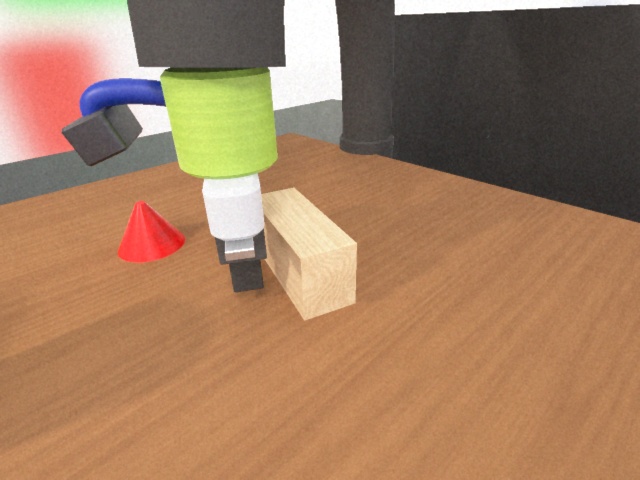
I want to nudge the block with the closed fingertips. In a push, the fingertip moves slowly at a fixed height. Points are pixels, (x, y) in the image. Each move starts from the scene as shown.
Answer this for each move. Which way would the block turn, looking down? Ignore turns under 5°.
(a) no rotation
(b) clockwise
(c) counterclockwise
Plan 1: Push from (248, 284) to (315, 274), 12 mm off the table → c
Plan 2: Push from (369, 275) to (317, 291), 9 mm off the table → b
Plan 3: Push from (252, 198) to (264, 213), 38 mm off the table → a
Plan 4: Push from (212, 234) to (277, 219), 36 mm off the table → b
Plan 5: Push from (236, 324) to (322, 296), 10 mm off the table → c
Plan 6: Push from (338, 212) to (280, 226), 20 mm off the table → c
